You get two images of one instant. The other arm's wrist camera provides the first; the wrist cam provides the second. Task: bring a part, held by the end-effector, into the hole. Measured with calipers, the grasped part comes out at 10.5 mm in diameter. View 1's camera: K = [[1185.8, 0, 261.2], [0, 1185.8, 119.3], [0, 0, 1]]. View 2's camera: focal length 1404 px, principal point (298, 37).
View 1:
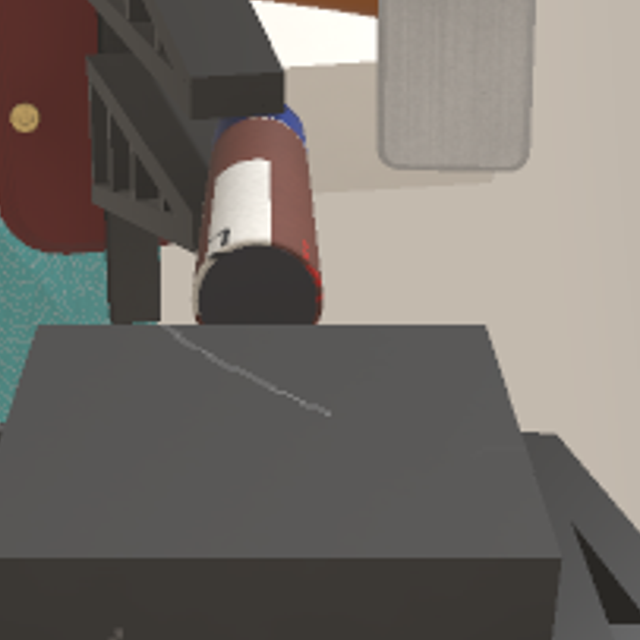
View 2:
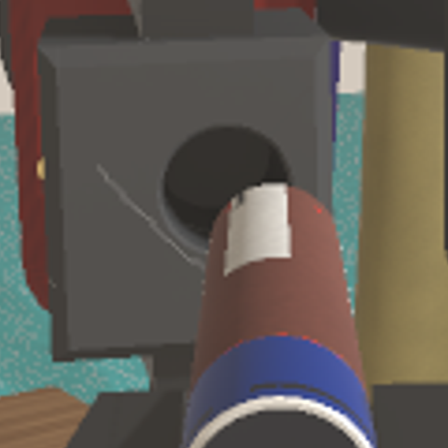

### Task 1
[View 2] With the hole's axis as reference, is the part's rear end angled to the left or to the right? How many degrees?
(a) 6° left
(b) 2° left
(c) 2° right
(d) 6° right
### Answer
a
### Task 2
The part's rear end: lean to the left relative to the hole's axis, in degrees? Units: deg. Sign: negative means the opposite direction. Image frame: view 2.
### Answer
+6
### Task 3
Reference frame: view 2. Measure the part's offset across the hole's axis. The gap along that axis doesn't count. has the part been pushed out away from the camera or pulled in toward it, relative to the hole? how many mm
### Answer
pushed out away from the camera, 2.2 mm
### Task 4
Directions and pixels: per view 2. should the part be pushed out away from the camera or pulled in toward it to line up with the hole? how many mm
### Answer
pulled in toward the camera, 2.2 mm
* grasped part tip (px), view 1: (257, 301)
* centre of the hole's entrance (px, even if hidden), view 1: (276, 435)
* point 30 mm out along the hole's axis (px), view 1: (273, 234)
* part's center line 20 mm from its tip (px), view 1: (258, 212)
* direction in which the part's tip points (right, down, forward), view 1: [0.00, 0.27, -0.96]
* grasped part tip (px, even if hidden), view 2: (274, 246)
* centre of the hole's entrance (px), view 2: (226, 191)
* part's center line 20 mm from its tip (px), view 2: (276, 332)
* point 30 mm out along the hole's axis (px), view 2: (261, 298)
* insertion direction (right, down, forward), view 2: [-0.13, -0.14, 0.98]
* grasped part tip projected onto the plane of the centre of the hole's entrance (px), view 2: (257, 204)
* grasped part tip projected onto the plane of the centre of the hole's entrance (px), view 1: (257, 401)
